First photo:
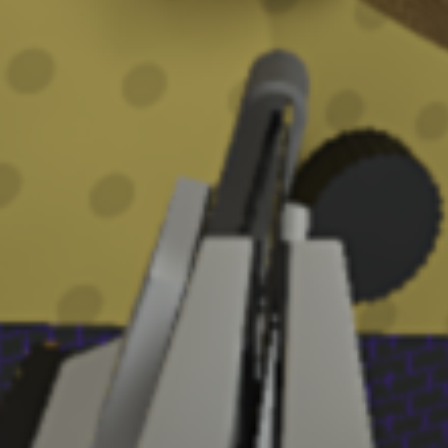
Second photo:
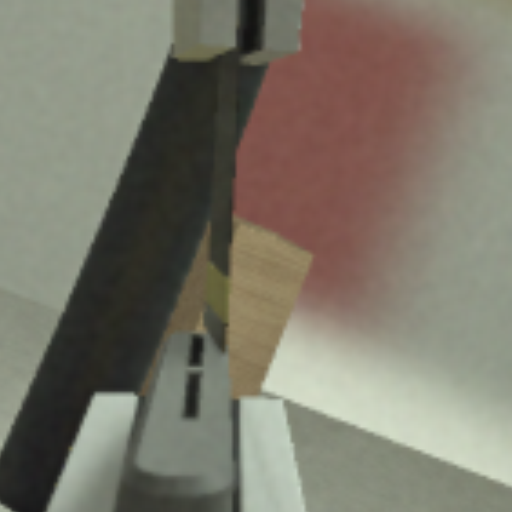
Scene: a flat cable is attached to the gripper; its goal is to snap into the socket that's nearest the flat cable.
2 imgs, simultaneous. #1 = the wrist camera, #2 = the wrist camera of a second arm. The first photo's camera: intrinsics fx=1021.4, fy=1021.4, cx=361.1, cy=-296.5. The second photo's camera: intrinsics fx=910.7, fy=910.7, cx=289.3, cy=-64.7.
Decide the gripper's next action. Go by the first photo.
Roll the flat cable 8° clockwise, as seen from its back end. Move the flat cable 3.1 mm to the left and 3.4 mm further from the camera. Then guide it straight in.
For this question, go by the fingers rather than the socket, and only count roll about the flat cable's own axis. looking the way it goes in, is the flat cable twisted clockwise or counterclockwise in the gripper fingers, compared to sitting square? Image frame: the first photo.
clockwise
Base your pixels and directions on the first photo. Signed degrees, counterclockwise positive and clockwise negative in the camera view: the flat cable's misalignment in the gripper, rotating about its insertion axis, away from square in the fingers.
-5°
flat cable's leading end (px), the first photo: (280, 166)
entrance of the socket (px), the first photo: (258, 184)
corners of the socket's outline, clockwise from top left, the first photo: (273, 111), (283, 114), (243, 257), (233, 254)
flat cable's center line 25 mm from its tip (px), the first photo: (273, 252)
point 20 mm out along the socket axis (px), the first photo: (250, 252)
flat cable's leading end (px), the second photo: (214, 338)
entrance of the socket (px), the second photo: (196, 349)
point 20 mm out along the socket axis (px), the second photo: (205, 208)
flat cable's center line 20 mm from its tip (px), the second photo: (221, 201)
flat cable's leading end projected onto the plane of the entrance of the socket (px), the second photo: (213, 345)
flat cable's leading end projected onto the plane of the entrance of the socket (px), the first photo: (280, 163)
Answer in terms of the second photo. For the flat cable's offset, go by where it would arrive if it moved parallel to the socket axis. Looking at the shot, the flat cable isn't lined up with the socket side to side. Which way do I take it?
Left
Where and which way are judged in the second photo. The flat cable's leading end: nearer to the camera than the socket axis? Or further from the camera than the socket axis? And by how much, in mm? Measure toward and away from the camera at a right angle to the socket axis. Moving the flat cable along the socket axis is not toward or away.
further, 3.9 mm
